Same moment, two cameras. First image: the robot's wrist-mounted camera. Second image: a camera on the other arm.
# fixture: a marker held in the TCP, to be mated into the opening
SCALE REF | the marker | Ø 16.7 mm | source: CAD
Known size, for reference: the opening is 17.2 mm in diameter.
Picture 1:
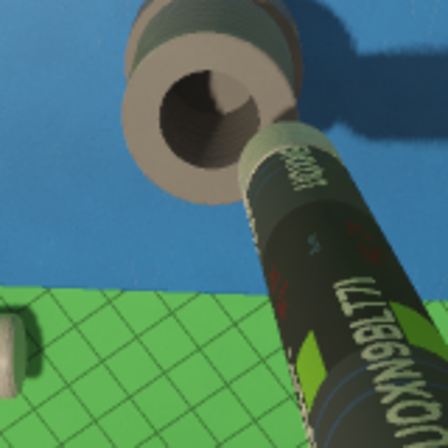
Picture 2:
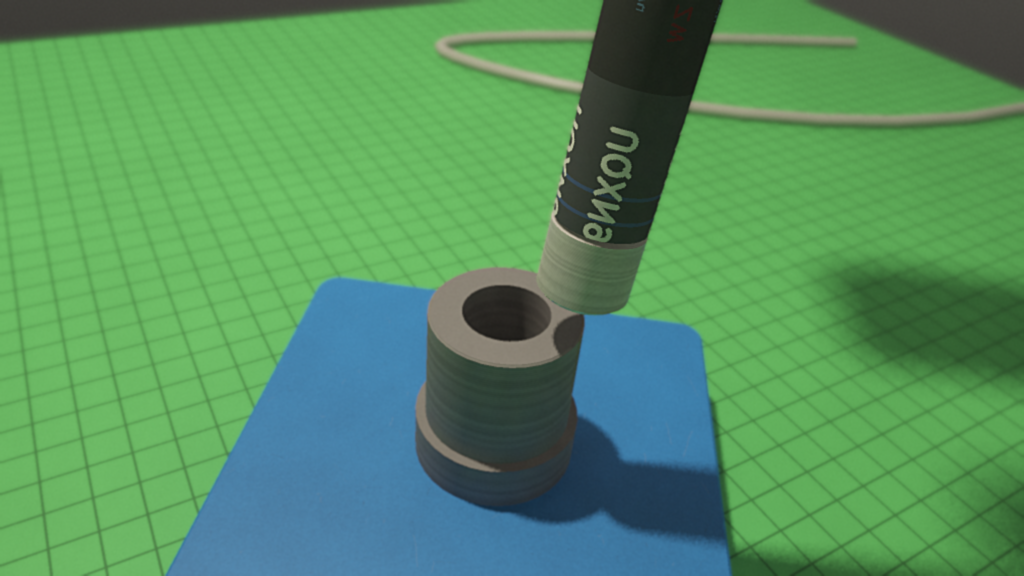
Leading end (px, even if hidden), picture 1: (289, 172)
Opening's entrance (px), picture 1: (209, 119)
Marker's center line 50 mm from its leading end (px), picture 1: (342, 302)
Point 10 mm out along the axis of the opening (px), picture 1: (207, 143)
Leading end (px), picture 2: (581, 292)
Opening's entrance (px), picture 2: (506, 311)
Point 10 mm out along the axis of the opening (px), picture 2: (511, 269)
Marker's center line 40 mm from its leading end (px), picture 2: (643, 69)
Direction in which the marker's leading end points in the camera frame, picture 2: [-0.19, 0.84, 0.51]
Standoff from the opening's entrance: 10.3 mm
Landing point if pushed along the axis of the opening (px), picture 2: (573, 336)
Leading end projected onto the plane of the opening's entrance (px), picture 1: (287, 146)

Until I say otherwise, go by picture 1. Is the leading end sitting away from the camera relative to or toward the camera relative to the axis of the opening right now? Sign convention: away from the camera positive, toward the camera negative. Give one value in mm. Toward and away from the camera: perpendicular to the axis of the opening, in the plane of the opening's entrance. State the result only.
4.1

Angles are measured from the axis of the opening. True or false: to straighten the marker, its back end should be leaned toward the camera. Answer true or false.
false

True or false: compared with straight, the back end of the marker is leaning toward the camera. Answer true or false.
true

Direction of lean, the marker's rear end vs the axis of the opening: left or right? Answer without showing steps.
Right

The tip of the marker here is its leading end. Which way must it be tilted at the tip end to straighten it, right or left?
right
